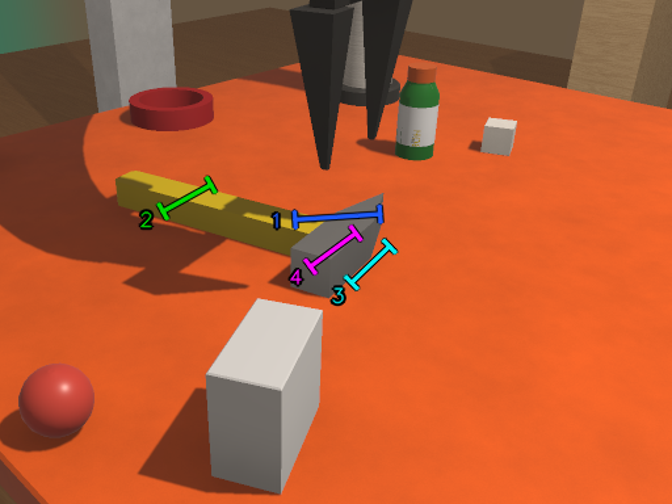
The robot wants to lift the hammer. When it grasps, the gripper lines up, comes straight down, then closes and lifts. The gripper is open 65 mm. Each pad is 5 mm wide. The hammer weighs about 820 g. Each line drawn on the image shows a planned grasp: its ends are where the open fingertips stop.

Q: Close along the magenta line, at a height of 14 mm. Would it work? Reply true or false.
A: false
